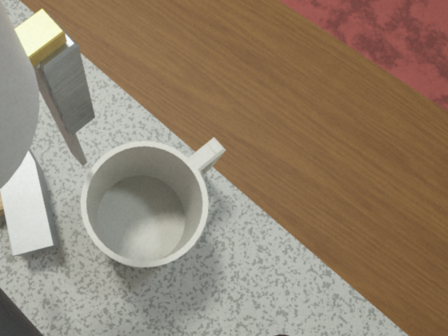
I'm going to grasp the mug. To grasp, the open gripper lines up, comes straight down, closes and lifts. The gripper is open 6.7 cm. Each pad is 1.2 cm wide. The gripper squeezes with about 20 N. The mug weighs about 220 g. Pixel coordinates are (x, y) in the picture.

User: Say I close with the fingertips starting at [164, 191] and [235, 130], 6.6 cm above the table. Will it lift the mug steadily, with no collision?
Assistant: Yes
